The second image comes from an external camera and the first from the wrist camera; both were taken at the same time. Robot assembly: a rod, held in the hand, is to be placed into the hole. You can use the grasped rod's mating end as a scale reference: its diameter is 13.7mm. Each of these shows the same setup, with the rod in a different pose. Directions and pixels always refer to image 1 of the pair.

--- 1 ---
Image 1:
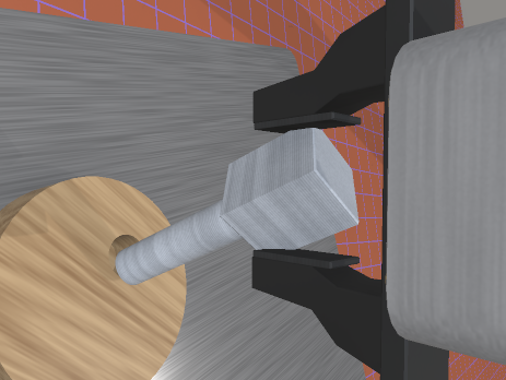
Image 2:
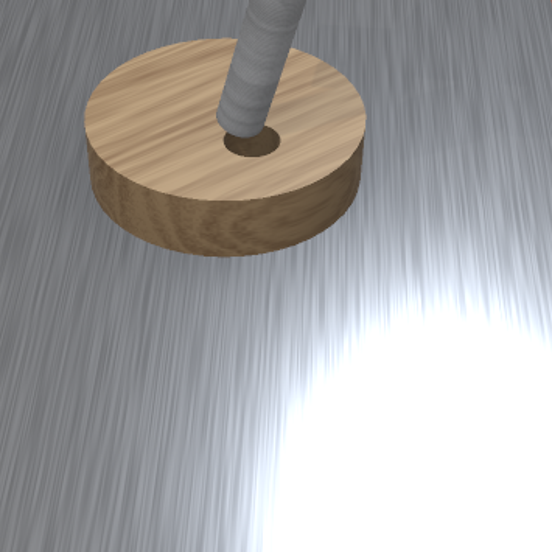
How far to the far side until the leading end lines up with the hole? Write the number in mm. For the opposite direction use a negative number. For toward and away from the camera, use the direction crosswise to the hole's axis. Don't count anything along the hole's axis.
2
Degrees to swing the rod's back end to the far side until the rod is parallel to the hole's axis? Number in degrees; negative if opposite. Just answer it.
-6
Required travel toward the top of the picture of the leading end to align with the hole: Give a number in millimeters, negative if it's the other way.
5
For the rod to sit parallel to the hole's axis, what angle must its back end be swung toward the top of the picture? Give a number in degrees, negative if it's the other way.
-15

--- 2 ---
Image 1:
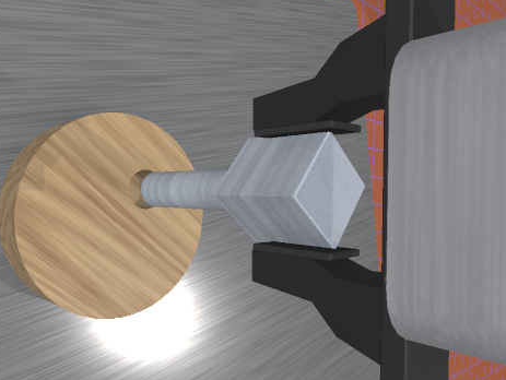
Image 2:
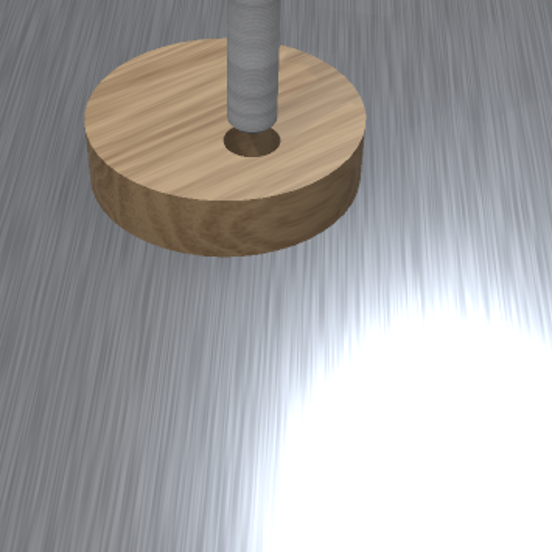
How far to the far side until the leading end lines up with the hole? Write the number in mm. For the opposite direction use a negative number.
0
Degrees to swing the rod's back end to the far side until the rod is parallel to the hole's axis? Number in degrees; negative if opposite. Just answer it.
0
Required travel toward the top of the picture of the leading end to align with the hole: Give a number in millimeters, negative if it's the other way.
0
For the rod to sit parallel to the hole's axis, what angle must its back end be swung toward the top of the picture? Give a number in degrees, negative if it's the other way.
0
